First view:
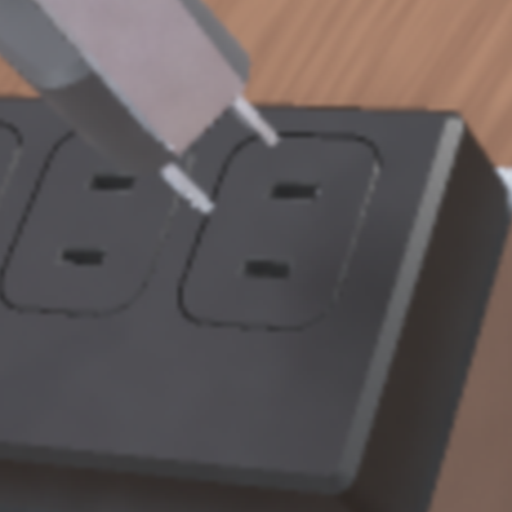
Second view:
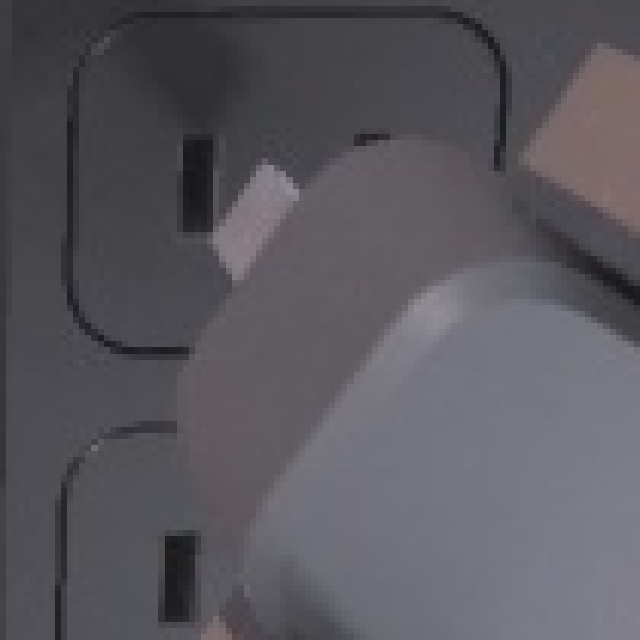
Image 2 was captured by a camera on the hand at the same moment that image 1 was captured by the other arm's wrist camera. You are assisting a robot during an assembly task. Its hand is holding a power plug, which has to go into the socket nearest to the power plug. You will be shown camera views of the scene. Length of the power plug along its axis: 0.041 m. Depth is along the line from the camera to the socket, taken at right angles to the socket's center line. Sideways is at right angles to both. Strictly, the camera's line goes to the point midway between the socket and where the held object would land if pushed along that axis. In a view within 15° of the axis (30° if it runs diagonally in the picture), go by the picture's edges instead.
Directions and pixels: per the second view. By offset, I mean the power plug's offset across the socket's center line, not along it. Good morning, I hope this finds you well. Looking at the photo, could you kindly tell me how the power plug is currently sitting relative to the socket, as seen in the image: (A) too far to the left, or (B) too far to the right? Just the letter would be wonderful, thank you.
A

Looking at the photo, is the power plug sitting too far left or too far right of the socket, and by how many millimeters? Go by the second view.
Too far left, 1.0 mm

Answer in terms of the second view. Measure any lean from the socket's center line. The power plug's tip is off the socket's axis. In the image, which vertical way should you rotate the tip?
Down

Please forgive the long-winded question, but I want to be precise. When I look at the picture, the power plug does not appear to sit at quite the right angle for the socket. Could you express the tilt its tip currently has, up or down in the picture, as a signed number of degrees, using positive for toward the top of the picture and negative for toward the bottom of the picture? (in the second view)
+4°

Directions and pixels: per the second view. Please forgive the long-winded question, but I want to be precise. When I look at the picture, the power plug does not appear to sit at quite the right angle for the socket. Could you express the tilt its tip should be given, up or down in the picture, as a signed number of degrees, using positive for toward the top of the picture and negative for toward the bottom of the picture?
-4°

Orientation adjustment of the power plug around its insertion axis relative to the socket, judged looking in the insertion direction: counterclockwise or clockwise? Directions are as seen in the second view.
counterclockwise

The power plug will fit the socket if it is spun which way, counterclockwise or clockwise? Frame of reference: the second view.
counterclockwise

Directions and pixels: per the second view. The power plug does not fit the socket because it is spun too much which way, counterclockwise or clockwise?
clockwise
